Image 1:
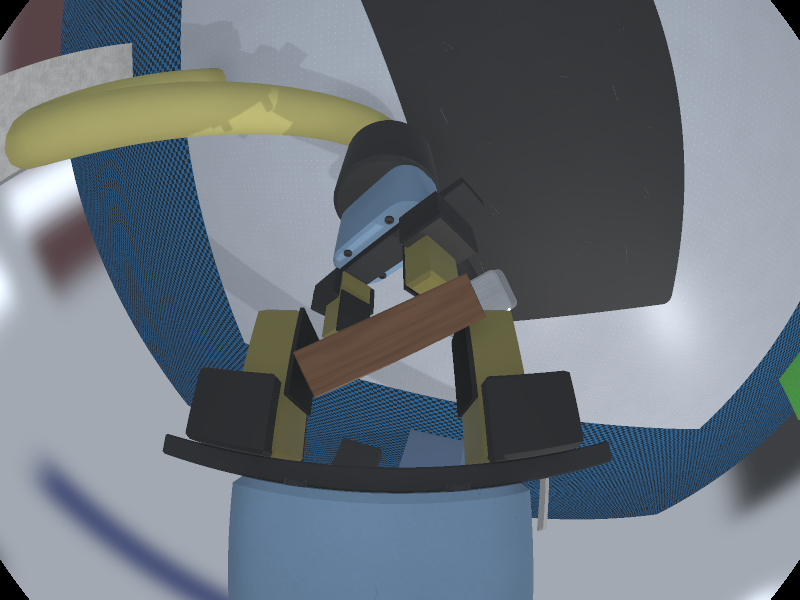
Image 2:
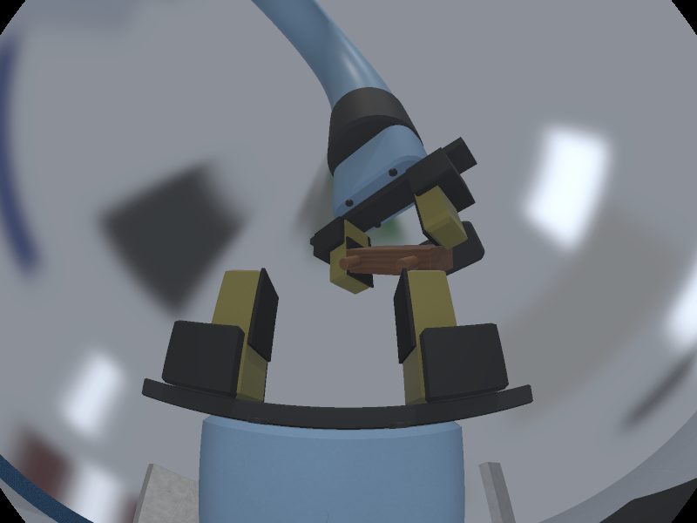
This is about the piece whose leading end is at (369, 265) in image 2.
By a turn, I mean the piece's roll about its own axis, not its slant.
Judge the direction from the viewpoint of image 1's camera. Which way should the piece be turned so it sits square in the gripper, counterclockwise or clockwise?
Clockwise
